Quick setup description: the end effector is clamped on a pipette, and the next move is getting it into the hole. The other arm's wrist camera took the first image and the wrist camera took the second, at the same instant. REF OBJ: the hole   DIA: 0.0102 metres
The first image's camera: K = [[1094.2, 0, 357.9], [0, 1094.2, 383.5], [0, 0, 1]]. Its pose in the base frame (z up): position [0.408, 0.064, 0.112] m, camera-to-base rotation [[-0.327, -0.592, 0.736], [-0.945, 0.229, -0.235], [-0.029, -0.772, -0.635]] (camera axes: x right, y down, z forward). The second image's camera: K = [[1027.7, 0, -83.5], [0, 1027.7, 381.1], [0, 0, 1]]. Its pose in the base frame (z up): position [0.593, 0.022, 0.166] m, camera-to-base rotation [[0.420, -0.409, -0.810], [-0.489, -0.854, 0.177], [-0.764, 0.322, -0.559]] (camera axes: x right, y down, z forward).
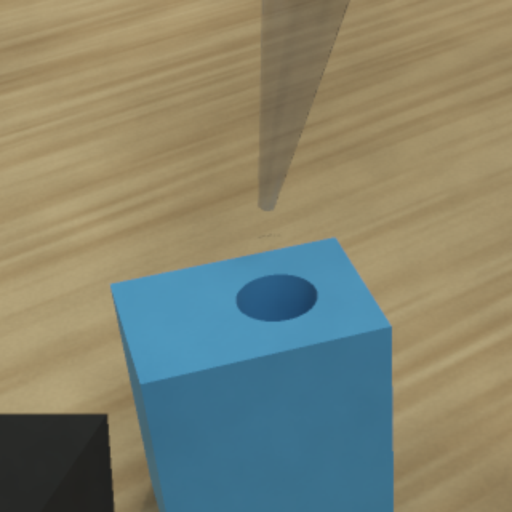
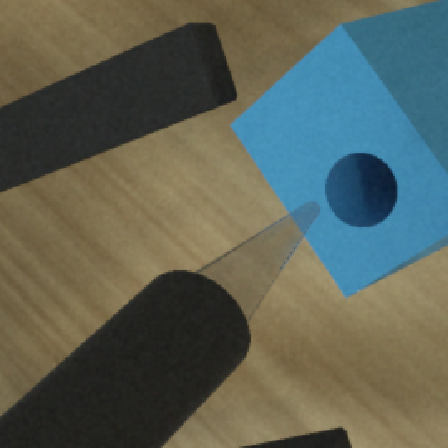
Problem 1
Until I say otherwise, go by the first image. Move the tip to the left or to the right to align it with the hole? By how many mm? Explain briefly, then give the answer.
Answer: Tip at (266, 206), hole at (276, 297)
Gap along the axis ≈ 12.4 mm
Pushed straight in, it lands at (274, 294)
Its miss has a component of 2.2 px to the left
Scale that way ≈ 8.11 px/mm
Offset = 2.2 / 8.11 = 0.3 mm
Answer: 0.3 mm right
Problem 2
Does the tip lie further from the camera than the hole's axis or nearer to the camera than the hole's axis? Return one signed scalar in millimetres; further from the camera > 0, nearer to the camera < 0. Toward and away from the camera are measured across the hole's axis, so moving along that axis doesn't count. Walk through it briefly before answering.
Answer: The first image: tip at (266, 206), hole at (276, 297)
The second image: tip at (313, 207), hole at (360, 190)
Let g be the gap along the axis, d the offset away from the first image's camera, and s the offset to the right in the first image
s ≈ -0.3 mm
In the first image it looks 10.6 mm out along the axis: 0.82 g + 0.57 d = 10.6
In the second image it looks 5.8 mm out along the axis: 0.51 g - 0.86 d = 5.8
Solving: g = 12.5 mm, d = 0.7 mm
Answer: 0.7
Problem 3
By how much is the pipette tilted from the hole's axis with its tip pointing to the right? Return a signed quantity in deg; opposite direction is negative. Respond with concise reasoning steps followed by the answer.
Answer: Tip at (266, 206)
20 mm back along its center line: (296, 43)
If it were straight, that would be at (250, 39)
The difference has a component of 45.5 px to the right
At about 9.53 px/mm, that's 45.5 / 9.53 = 4.8 mm
Its tail end leans asin(4.8 / 20) = 14° that way, so its tip points to the left
Answer: -14
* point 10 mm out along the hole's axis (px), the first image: (270, 227)
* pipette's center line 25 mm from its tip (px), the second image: (211, 306)
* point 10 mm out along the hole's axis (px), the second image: (319, 207)
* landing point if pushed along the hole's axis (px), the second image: (364, 186)
